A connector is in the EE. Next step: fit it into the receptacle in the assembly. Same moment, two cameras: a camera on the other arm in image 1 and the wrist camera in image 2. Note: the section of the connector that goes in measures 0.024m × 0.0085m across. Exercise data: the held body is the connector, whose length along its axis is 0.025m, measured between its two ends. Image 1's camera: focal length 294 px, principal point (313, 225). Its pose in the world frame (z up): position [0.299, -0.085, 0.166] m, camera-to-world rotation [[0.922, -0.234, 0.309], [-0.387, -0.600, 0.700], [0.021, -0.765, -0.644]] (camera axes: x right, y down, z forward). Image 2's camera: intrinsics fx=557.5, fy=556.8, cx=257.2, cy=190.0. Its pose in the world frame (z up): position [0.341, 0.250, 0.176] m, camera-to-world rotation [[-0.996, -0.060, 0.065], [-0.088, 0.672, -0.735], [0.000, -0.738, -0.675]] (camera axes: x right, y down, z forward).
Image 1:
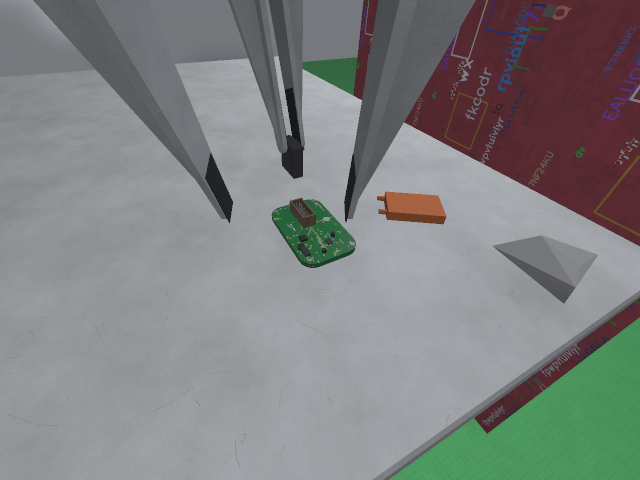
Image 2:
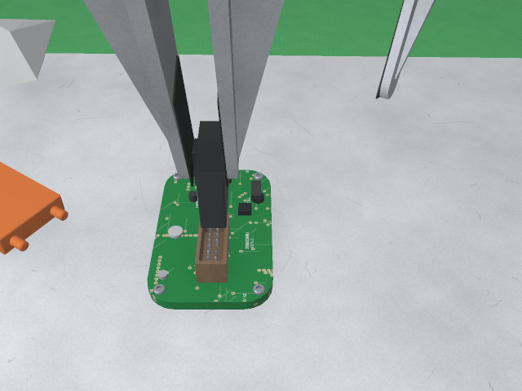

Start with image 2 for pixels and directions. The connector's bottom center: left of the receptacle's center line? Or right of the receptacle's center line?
right
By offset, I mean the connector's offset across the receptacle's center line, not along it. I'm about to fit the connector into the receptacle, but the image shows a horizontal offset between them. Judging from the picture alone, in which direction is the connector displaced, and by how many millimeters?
Right, 1.9 mm.
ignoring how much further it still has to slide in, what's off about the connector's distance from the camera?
it's too close
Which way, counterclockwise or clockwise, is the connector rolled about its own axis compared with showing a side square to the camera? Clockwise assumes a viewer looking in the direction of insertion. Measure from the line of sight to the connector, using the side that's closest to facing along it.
clockwise
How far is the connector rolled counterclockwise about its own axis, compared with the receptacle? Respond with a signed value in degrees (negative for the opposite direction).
0
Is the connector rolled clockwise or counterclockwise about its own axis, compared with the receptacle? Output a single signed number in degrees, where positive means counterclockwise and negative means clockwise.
0
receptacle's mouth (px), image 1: (302, 207)
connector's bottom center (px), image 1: (292, 171)
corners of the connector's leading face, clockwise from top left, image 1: (281, 165), (290, 163), (303, 176), (293, 179)
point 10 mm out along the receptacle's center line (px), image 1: (302, 197)
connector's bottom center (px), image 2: (215, 203)
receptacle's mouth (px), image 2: (212, 237)
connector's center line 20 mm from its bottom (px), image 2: (212, 157)
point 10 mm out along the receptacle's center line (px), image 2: (211, 219)
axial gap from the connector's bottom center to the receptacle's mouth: 29.9 mm
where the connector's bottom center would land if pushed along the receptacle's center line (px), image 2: (219, 260)
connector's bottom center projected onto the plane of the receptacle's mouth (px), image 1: (293, 201)
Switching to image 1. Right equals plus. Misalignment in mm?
-8.1 mm
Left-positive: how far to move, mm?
-8.1 mm
